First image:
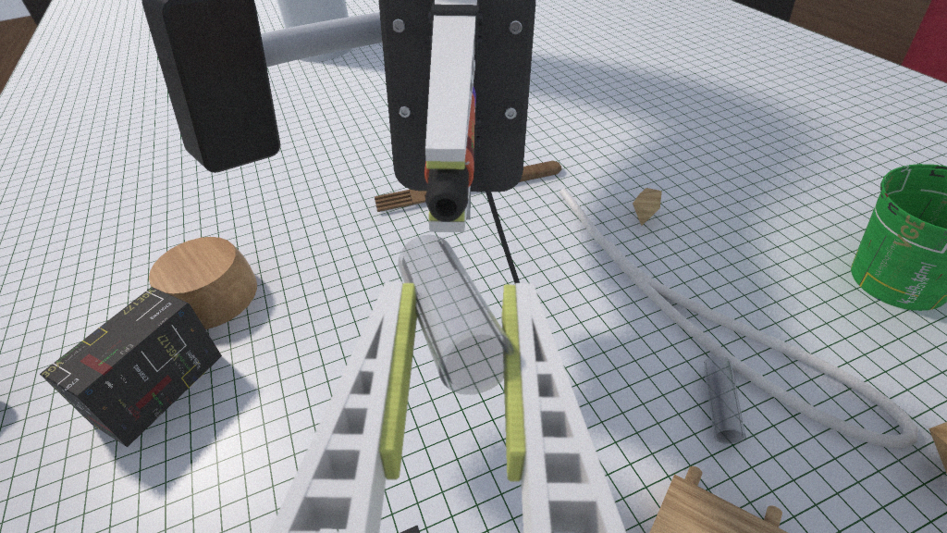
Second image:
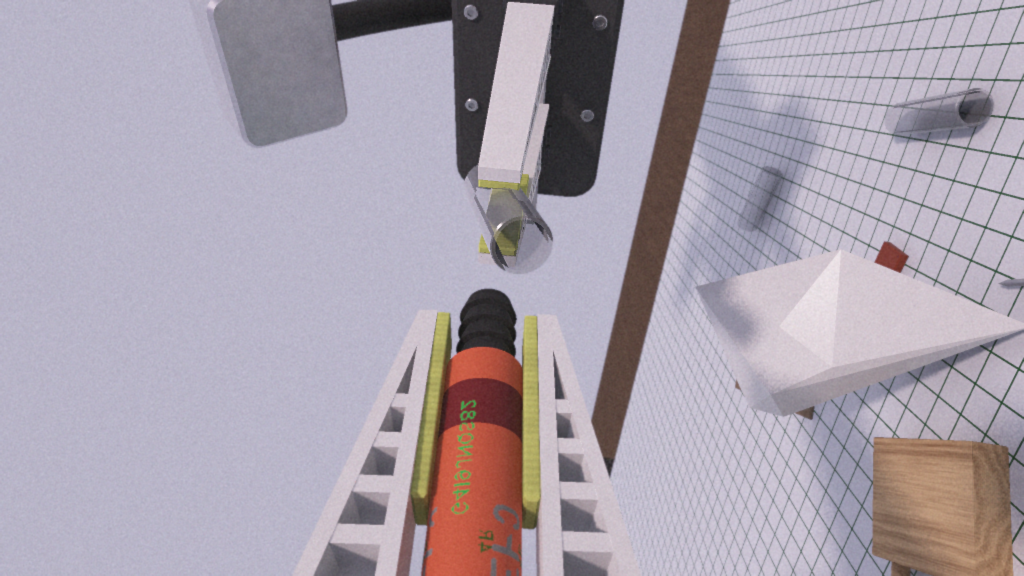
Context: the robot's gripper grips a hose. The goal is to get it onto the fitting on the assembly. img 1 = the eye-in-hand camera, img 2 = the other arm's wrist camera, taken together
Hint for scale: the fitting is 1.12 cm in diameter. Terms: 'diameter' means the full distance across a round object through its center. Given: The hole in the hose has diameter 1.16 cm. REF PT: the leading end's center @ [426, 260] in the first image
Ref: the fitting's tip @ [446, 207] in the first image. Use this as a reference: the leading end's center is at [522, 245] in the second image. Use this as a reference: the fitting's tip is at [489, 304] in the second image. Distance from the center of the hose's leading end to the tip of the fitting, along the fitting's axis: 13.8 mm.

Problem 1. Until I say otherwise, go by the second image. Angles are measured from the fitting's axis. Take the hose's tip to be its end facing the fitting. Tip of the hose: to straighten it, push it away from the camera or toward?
Away
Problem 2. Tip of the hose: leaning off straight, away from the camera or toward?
Toward
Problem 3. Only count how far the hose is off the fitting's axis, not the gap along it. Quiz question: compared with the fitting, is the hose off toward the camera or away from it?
Toward it
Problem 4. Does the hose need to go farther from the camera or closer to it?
Farther from the camera, by 4 mm.
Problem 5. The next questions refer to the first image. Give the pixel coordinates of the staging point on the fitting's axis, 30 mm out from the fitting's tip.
[439, 284]
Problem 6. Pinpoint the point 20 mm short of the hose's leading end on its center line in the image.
[445, 300]
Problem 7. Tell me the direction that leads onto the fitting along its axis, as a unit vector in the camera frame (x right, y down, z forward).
[0.01, -0.62, 0.78]
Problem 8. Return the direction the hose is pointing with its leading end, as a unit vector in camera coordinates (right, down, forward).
[-0.28, -0.43, 0.86]
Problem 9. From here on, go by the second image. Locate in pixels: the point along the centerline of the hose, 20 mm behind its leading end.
[504, 214]
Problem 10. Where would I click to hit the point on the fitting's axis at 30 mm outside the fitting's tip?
[494, 214]
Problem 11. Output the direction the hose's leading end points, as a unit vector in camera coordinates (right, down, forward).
[0.20, 0.44, -0.87]
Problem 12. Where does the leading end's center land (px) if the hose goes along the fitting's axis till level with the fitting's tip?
[521, 290]
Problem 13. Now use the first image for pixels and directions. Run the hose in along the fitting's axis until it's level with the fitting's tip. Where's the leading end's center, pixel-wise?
[430, 228]
